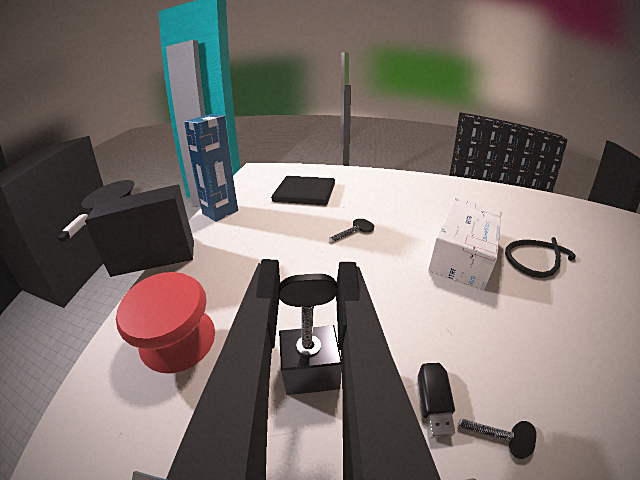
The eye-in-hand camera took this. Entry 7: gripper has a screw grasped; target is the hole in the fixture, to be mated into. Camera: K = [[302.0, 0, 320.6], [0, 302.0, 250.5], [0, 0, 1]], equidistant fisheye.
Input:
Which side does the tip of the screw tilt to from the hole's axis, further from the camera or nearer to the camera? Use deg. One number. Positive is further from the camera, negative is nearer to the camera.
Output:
7

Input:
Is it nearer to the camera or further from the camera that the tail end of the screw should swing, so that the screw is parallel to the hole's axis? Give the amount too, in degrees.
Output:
further, 7°

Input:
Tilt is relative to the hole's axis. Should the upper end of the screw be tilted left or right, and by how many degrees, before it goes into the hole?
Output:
Left, 3 degrees

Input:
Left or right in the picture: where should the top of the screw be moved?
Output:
Left

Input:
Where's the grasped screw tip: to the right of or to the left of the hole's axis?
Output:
left

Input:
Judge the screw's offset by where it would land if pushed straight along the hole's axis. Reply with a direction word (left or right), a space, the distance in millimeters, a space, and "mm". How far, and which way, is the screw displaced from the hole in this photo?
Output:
left 0.8 mm

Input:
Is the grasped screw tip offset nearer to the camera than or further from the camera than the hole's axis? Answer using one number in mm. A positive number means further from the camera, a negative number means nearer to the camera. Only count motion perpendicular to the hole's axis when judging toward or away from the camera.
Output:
-2.1

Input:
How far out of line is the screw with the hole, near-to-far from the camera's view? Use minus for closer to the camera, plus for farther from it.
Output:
-2.1 mm
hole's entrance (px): (308, 344)
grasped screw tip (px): (306, 343)
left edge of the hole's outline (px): (302, 345)
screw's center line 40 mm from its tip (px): (308, 288)
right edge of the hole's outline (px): (314, 344)
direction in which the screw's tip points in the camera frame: [-0.05, 0.73, 0.68]
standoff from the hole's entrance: 4.1 mm
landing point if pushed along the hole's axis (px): (307, 348)
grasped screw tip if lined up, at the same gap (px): (308, 339)
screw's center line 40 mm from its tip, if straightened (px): (302, 278)
